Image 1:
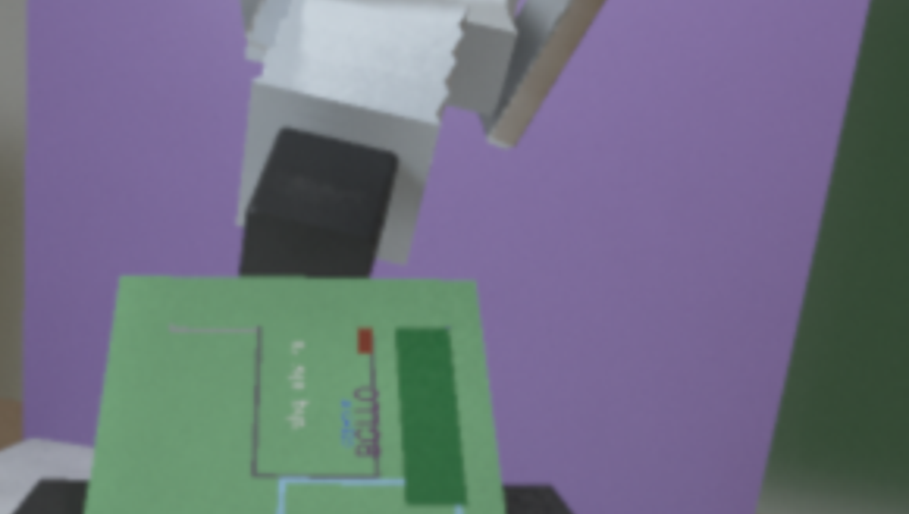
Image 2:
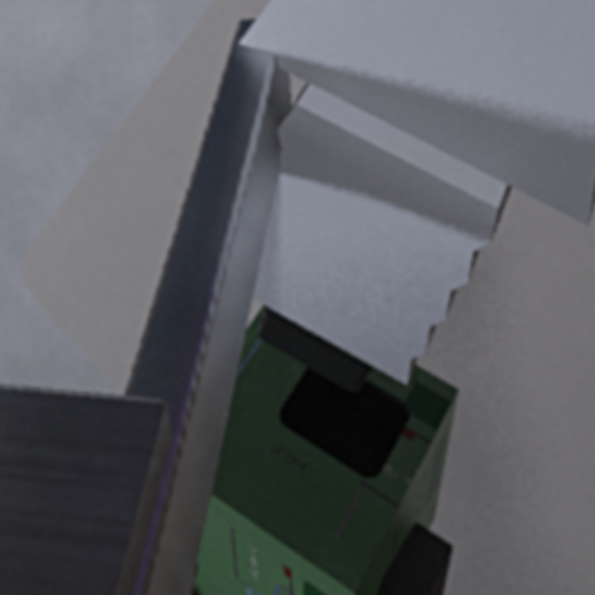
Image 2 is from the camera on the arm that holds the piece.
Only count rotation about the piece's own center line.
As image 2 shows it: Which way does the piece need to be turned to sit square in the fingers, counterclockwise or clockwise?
counterclockwise
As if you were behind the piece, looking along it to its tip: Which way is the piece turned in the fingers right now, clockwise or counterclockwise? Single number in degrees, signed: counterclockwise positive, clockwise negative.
-18
